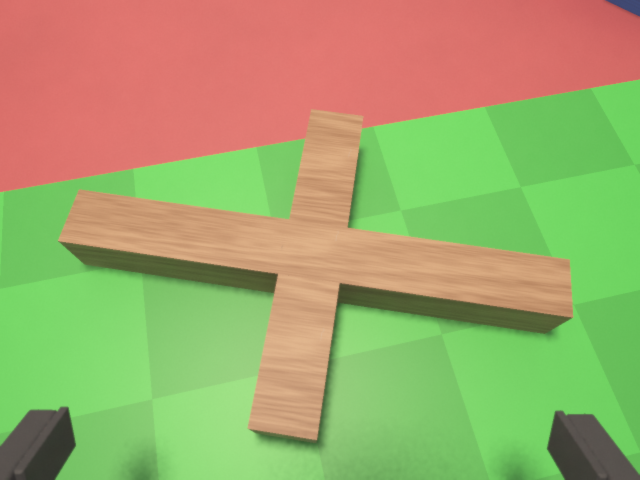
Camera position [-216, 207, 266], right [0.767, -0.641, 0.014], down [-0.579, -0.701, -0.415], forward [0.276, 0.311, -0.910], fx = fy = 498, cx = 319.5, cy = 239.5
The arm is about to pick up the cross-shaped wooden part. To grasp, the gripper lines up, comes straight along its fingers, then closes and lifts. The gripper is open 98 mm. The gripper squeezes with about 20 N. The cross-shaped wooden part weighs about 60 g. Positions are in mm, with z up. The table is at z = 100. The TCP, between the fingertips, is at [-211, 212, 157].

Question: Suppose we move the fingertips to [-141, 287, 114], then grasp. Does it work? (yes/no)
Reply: yes

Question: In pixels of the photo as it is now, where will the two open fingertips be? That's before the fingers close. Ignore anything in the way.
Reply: [196, 138] and [462, 142]

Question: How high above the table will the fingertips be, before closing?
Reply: 14 mm

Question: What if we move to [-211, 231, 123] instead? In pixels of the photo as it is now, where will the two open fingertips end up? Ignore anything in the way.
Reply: [94, 381] and [446, 384]

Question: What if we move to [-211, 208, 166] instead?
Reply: [62, 440] and [589, 444]
